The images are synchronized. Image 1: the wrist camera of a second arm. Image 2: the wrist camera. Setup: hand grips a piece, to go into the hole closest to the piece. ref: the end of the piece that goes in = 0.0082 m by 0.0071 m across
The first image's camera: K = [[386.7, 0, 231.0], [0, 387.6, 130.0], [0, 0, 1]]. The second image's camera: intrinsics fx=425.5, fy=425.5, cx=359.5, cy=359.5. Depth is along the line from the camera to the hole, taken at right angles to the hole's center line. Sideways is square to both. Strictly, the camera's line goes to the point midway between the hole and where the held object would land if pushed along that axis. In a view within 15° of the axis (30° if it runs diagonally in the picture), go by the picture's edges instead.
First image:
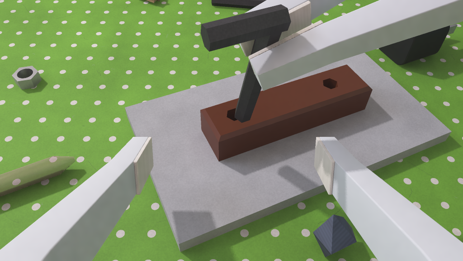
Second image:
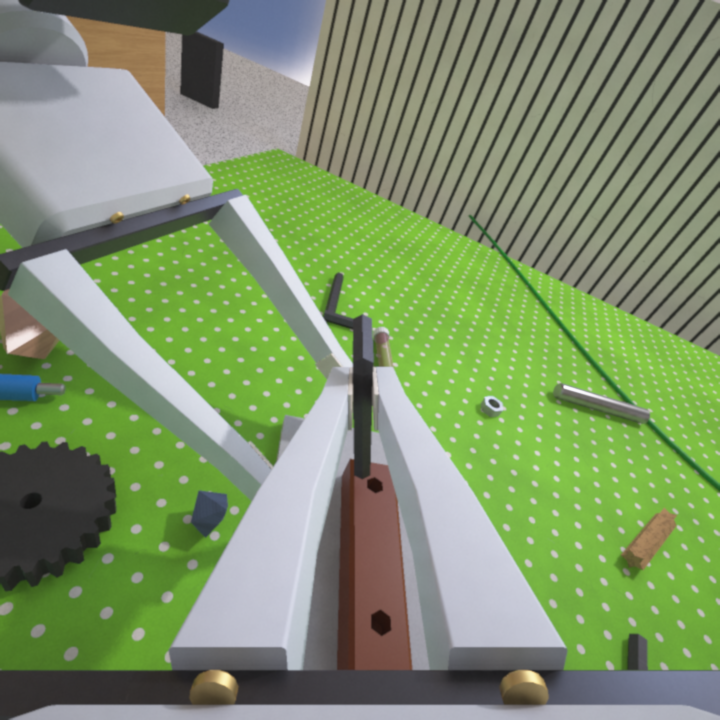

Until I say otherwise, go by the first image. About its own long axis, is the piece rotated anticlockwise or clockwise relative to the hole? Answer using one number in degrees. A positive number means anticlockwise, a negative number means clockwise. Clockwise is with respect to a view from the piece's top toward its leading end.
-1
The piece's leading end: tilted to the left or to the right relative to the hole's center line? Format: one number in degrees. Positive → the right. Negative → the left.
-7
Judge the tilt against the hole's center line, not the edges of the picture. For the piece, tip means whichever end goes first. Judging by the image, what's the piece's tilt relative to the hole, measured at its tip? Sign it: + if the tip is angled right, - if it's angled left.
-7°
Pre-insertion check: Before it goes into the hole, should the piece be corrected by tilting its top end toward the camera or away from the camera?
Its top end should be tilted 16° away from the camera.
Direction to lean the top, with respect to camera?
Away from the camera.
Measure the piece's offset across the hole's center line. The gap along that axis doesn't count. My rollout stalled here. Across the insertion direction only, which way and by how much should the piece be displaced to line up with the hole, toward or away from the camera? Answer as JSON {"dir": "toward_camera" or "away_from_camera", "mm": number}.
{"dir": "away_from_camera", "mm": 7.6}
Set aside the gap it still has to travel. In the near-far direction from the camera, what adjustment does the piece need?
Move it farther from the camera.
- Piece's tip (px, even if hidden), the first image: (242, 115)
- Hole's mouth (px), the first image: (234, 114)
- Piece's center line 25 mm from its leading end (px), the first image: (251, 86)
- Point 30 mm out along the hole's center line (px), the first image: (236, 65)
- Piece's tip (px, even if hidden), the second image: (362, 472)
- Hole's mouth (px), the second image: (374, 485)
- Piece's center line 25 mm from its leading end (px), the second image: (362, 434)
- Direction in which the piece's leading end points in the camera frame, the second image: [0.00, 0.78, 0.63]
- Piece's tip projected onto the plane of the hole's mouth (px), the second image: (357, 481)
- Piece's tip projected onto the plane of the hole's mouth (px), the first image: (241, 126)
